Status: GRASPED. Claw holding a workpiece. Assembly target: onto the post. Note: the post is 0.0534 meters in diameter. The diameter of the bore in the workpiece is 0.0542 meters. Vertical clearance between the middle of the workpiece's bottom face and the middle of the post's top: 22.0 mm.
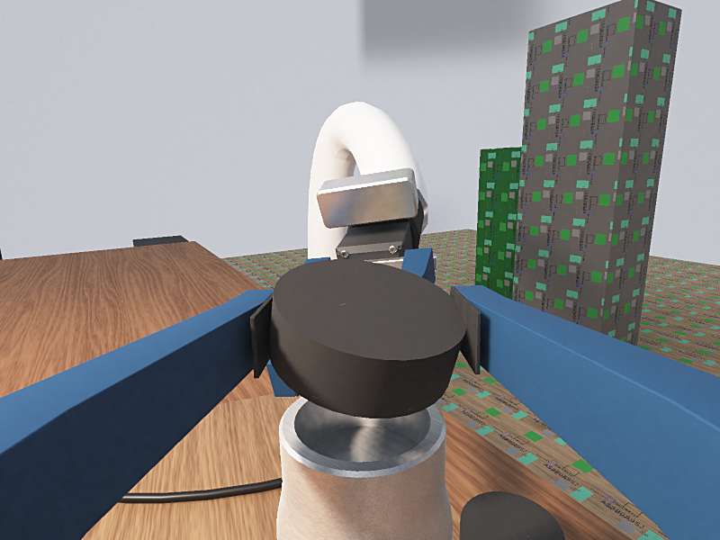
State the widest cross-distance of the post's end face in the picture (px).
160 px

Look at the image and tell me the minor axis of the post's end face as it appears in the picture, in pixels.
91 px

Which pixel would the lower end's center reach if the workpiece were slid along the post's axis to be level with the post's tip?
(362, 414)

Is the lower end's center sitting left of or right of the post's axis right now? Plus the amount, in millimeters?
0.0 mm

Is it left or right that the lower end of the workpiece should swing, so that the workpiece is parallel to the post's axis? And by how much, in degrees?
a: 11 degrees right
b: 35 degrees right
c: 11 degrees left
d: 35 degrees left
a

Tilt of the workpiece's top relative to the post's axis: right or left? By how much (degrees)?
Right, 11 degrees

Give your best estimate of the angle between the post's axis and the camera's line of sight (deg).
58 degrees

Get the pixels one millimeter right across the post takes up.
3.1

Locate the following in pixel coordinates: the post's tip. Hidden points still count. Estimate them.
(362, 417)

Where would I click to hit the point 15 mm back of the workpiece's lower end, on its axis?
(368, 311)

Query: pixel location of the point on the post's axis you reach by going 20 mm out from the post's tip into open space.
(360, 360)

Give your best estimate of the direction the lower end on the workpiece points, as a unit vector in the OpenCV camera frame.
[-0.16, 0.89, 0.42]

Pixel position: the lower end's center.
(360, 351)

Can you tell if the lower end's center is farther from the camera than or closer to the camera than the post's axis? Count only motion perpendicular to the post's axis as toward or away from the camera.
Farther

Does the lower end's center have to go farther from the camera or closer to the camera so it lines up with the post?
Closer

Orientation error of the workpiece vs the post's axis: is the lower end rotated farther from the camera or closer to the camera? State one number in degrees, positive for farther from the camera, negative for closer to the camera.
12

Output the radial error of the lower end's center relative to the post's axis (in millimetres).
1.6 mm
